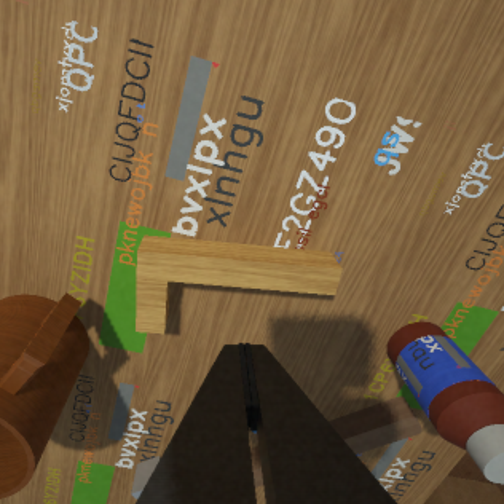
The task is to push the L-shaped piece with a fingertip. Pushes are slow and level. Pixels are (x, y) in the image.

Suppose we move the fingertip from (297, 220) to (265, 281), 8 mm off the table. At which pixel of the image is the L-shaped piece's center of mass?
(216, 272)

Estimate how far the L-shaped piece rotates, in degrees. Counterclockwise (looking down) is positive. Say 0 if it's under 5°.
-20
